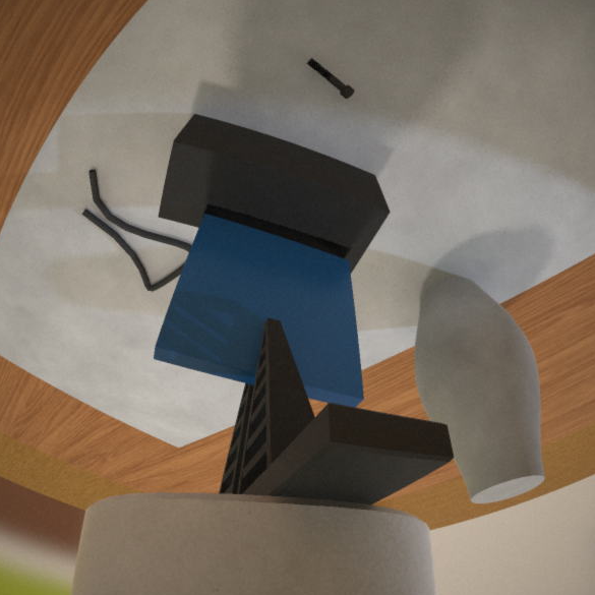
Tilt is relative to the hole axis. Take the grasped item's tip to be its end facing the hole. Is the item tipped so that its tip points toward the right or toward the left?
Its tip points toward the right.
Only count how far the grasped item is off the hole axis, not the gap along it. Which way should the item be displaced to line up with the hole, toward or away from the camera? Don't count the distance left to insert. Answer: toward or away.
toward
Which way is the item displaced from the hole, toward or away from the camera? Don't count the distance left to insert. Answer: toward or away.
away
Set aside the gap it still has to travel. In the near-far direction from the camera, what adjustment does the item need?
Move it nearer the camera.
